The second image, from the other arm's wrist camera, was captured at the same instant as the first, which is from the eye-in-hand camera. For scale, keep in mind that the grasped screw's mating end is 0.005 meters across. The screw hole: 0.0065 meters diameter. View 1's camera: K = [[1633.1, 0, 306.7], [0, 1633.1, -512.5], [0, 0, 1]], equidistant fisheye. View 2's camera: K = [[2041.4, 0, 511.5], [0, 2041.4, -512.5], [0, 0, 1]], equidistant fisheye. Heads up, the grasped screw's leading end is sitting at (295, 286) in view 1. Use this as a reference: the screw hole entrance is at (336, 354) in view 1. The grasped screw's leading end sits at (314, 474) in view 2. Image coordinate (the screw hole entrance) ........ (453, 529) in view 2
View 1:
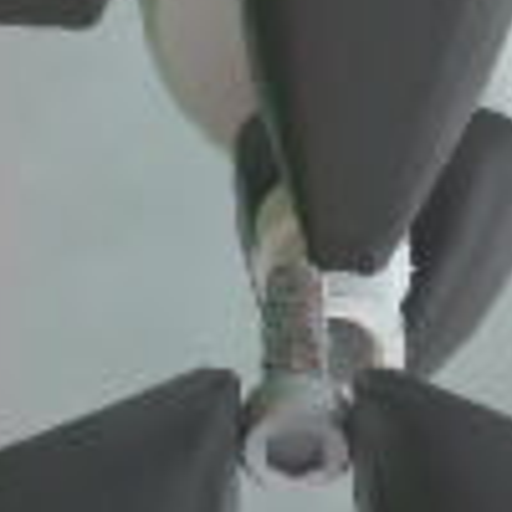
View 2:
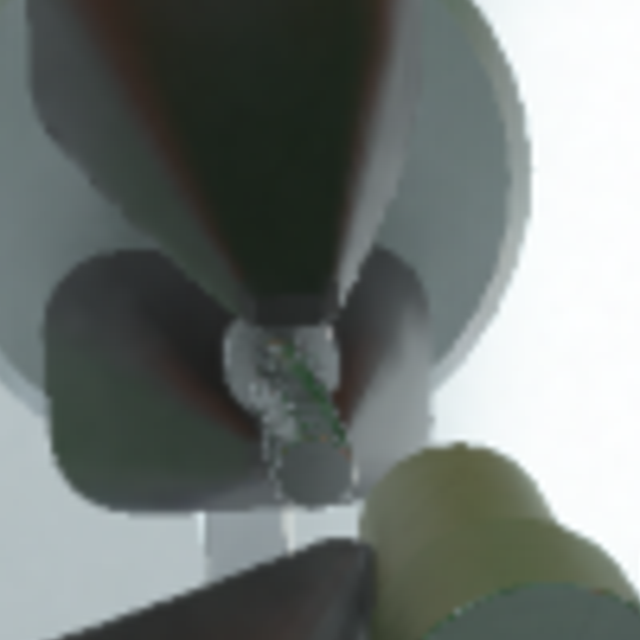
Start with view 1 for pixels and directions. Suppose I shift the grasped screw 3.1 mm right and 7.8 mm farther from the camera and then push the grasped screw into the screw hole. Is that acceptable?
Yes. It's already straight, so go ahead.
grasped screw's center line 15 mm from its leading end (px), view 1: (295, 380)
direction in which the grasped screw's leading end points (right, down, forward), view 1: [-0.01, 0.01, 1.00]
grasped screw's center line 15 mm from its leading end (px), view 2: (290, 394)
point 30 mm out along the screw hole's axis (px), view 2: (384, 374)
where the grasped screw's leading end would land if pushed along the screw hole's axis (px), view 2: (318, 487)
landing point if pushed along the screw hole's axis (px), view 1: (295, 274)
